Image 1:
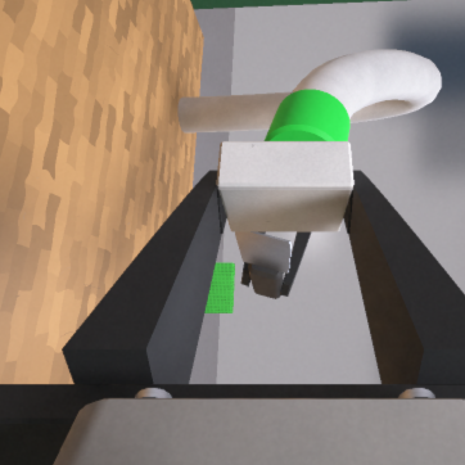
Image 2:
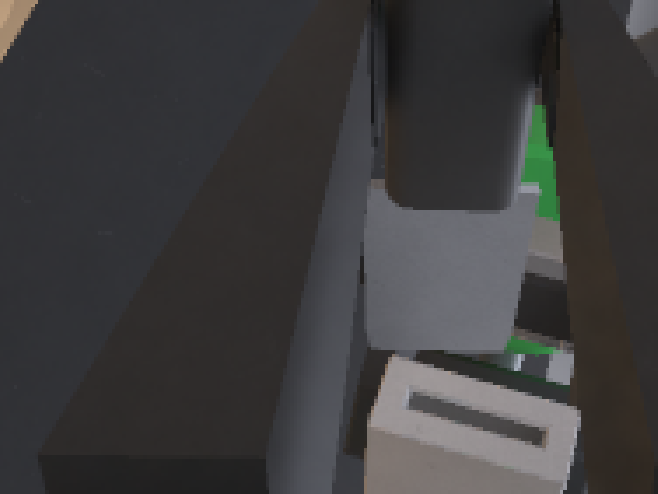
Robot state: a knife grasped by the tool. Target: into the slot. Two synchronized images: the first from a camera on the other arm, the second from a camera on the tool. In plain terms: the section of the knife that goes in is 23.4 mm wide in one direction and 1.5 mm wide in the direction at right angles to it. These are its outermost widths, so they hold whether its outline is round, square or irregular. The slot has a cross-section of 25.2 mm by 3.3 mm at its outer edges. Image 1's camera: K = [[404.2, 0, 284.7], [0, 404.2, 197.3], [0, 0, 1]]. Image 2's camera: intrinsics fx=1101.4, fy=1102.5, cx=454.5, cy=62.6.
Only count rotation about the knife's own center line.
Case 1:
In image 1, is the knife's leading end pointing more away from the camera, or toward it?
toward
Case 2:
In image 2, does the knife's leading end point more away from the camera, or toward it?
away
